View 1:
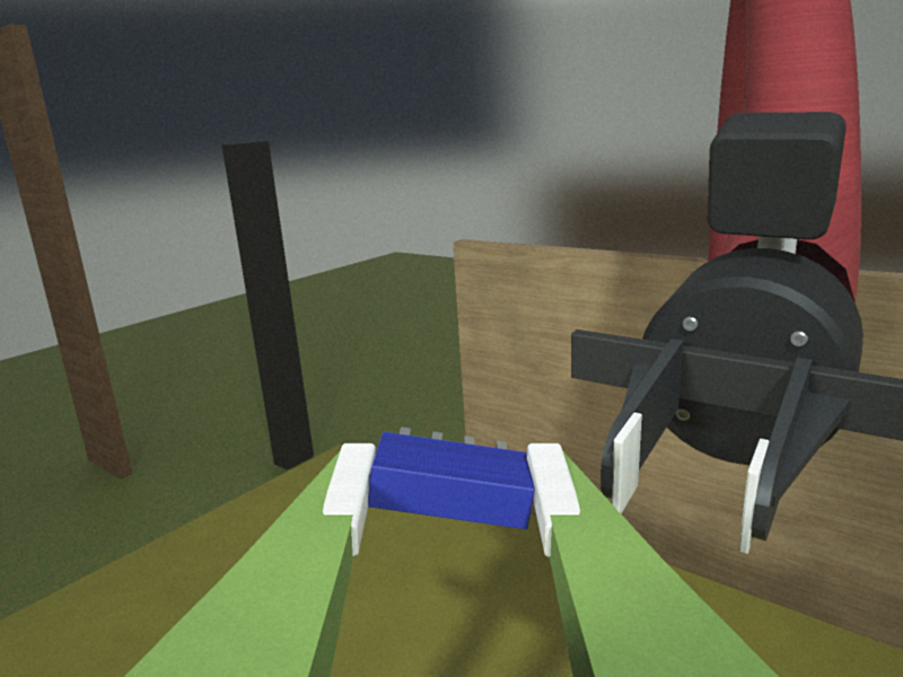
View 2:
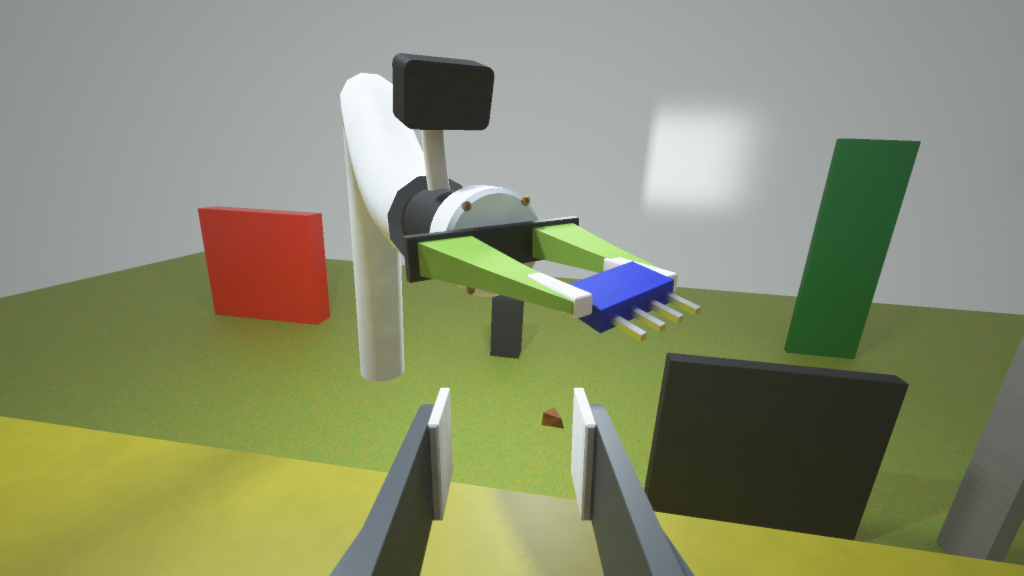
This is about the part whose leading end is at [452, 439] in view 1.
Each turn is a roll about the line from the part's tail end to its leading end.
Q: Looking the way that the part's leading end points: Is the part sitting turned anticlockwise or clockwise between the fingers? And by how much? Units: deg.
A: clockwise, 8°

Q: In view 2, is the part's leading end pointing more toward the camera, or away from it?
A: toward
